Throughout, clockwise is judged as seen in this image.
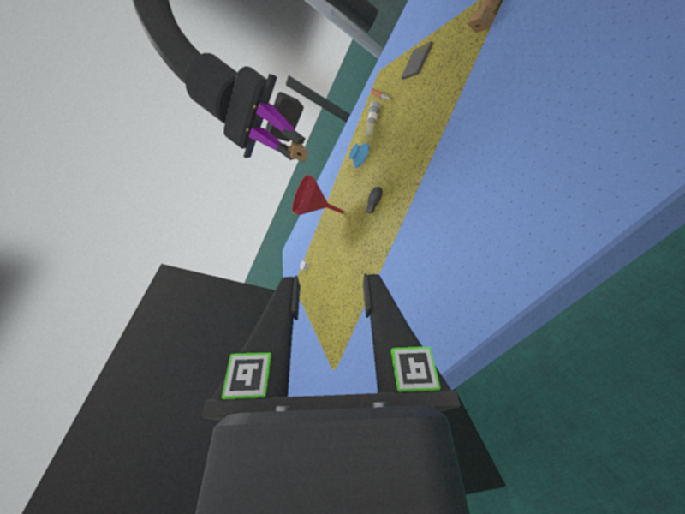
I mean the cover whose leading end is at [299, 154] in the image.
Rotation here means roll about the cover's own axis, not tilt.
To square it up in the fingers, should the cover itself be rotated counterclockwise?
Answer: No
